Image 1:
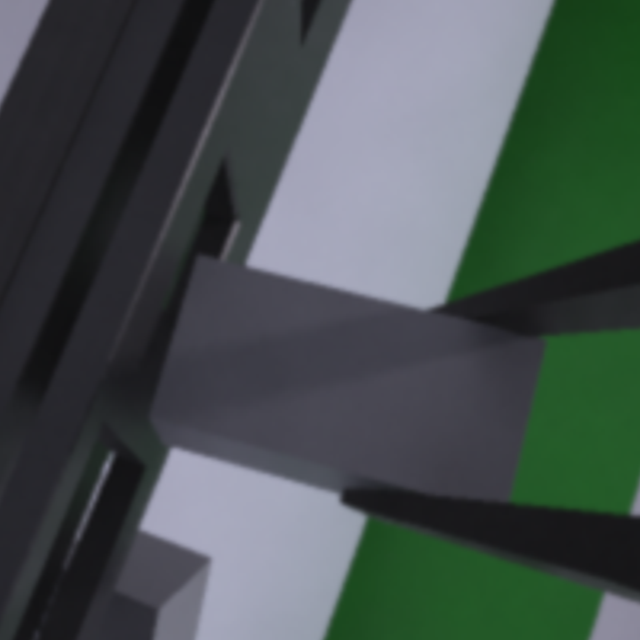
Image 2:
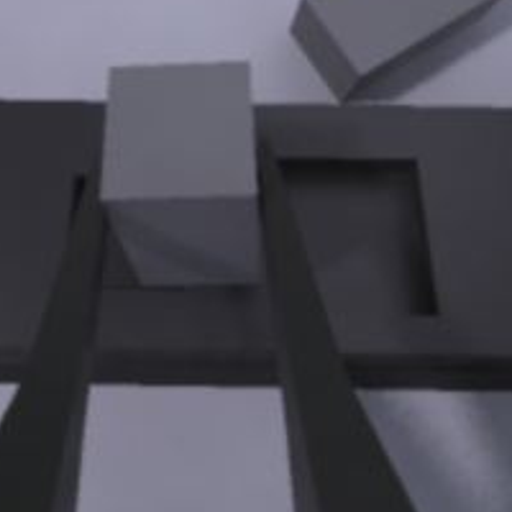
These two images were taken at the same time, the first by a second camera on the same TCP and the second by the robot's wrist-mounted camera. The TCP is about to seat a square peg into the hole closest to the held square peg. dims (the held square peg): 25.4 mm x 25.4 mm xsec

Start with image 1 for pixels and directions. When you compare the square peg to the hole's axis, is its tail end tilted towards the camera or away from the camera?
Away

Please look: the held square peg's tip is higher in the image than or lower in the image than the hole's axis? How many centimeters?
Lower, 1.61 cm

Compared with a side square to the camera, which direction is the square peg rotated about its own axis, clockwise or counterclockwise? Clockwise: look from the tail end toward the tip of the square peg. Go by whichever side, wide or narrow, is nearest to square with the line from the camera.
Clockwise

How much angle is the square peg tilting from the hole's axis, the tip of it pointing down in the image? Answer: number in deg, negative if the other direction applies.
4

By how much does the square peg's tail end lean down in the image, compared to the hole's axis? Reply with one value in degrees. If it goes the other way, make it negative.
-4

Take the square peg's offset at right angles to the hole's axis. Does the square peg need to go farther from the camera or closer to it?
Farther from the camera, by 5.0 mm.

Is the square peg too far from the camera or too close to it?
Too close to the camera, by 5.0 mm.
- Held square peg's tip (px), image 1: (179, 356)
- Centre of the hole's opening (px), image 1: (205, 259)
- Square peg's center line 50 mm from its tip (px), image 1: (498, 440)
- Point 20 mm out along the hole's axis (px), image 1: (322, 296)
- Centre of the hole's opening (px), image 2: (126, 228)
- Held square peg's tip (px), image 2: (199, 228)
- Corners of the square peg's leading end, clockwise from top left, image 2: (146, 177), (253, 174), (258, 283), (142, 285)
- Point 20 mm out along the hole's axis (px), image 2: (120, 202)
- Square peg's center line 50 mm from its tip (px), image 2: (178, 128)
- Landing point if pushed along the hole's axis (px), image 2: (199, 230)
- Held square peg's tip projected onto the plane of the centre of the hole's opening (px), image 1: (166, 351)
